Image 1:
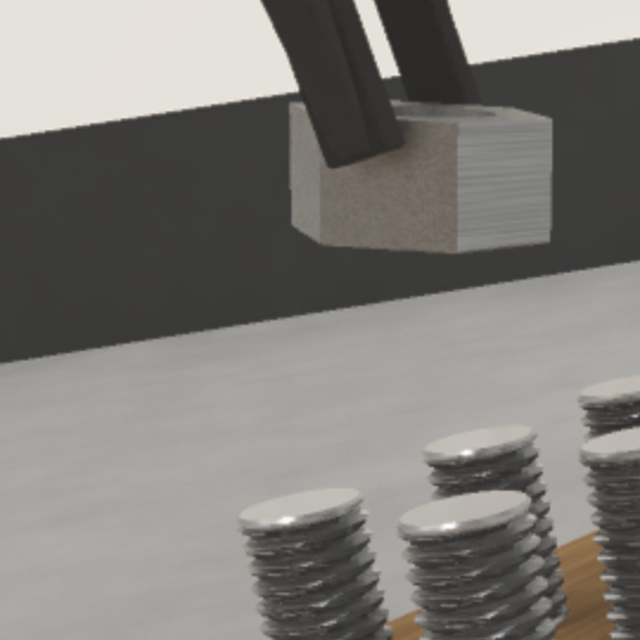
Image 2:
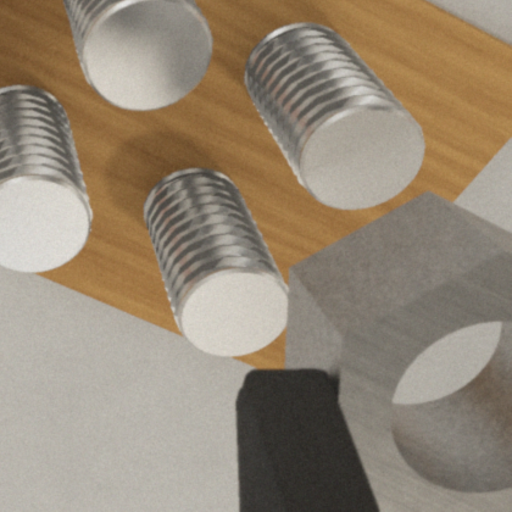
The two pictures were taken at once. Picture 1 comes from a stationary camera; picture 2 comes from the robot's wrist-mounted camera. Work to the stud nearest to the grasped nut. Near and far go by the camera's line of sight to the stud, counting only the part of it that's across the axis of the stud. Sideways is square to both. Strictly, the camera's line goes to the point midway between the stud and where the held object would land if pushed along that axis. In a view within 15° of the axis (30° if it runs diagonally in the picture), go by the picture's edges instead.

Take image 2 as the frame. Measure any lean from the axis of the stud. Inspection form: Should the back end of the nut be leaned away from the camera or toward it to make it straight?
The back end should be leaned 9° away from the camera.
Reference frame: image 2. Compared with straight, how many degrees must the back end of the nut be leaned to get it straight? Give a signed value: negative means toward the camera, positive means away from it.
+9°
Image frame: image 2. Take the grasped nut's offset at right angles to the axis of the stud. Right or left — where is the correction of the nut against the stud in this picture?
Right
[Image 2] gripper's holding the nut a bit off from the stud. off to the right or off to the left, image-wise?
to the left
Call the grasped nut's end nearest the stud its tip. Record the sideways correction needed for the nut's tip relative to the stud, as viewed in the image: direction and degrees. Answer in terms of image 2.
Right, 7°
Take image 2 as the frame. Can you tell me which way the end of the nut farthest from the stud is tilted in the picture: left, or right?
Right
